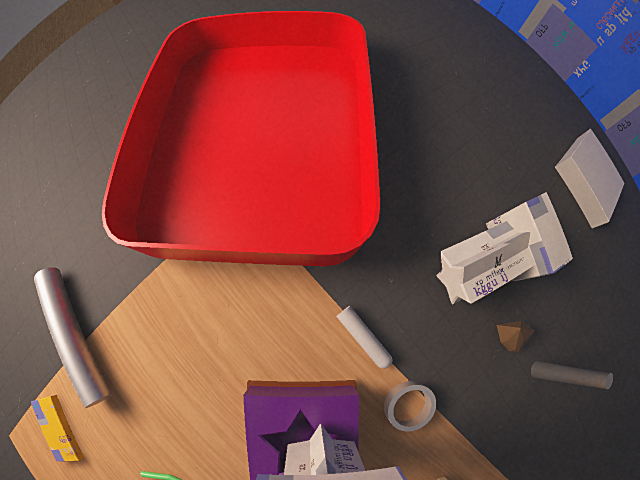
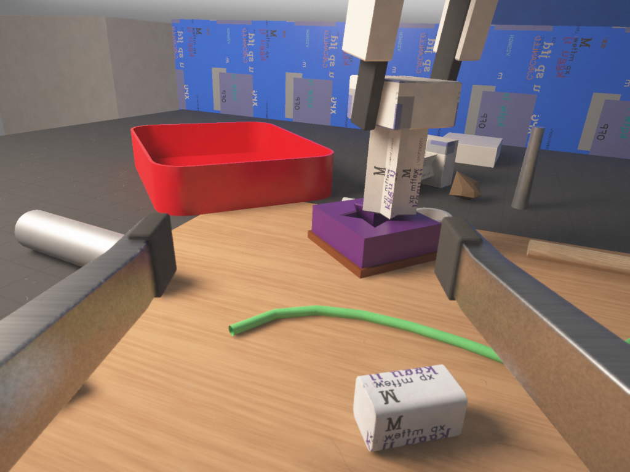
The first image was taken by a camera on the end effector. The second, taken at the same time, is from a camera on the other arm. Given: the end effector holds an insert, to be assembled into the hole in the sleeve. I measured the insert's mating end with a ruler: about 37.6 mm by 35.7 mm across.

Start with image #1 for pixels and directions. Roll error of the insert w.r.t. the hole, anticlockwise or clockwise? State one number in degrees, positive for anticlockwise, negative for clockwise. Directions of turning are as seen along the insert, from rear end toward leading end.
1

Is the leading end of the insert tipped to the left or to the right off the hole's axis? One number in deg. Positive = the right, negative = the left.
0

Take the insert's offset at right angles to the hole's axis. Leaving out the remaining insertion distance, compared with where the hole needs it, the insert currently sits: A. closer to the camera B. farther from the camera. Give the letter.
B

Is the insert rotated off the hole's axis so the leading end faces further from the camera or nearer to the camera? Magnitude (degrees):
0°
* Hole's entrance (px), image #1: (302, 448)
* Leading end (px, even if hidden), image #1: (321, 451)
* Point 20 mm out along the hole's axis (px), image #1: (301, 464)
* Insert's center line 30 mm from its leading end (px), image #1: (324, 478)
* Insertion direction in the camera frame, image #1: [-0.05, 0.23, 0.97]
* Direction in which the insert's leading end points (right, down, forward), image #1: [-0.05, 0.23, 0.97]
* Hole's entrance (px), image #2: (374, 213)
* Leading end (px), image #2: (388, 211)
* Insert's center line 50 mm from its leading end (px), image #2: (396, 141)
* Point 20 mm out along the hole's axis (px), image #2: (377, 187)
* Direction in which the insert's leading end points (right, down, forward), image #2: [-0.05, 0.92, 0.40]
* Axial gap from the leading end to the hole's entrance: 1.4 mm
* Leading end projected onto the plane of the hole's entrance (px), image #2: (388, 212)
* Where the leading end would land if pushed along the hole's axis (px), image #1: (321, 450)

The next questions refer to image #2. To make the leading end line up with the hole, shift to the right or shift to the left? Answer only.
Left
